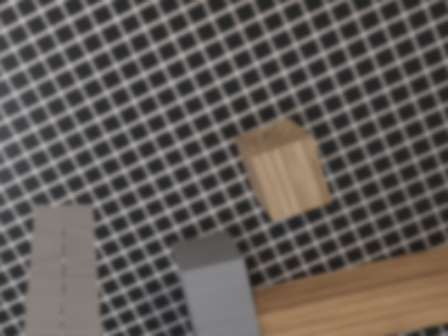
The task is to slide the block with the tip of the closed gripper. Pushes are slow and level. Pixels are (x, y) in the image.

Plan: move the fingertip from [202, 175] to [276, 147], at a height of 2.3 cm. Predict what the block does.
It slides, and turns clockwise by about 40° (seen from above).

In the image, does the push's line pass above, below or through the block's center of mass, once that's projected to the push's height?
Above it

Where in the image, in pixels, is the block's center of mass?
[281, 168]

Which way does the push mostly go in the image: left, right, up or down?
right
